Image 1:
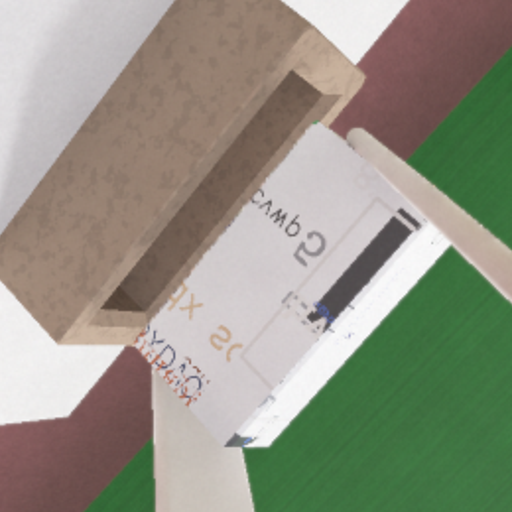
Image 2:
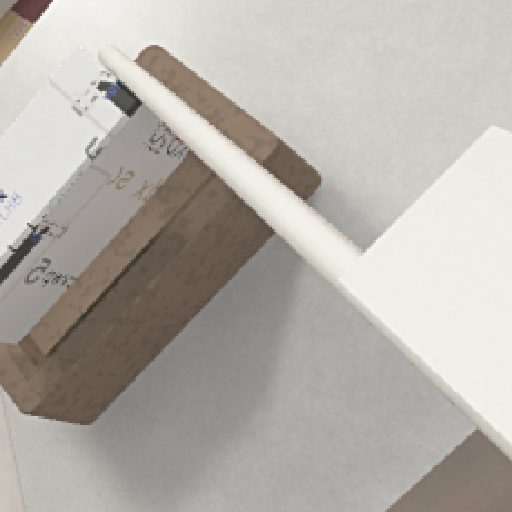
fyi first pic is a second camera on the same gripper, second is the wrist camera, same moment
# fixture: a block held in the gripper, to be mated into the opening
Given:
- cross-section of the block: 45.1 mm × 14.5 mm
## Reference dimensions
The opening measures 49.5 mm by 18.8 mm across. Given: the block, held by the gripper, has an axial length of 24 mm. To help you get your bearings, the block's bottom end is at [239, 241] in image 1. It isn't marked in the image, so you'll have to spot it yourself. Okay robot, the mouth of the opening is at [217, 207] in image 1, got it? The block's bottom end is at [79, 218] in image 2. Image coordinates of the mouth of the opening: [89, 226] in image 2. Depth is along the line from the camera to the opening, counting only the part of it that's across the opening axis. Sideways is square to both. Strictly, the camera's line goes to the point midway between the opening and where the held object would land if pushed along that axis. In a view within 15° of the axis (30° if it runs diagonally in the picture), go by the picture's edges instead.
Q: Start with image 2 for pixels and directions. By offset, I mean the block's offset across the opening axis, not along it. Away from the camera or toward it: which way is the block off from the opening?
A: toward
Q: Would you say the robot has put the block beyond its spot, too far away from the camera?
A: No
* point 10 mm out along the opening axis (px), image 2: [59, 212]
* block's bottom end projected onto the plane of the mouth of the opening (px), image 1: [207, 211]
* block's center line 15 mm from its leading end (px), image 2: [36, 201]
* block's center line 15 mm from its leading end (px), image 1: [302, 302]
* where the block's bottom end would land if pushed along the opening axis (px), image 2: [101, 229]
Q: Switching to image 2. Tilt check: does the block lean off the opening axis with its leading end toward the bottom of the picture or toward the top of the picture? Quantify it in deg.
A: up, 2 deg
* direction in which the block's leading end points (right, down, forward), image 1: [-0.59, -0.64, 0.49]
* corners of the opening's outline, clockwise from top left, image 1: [295, 72], [332, 100], [152, 319], [99, 317]
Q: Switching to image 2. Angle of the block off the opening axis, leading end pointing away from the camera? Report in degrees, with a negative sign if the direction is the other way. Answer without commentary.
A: 6
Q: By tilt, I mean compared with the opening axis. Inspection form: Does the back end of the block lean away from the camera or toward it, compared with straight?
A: The back end leans 6° toward the camera.
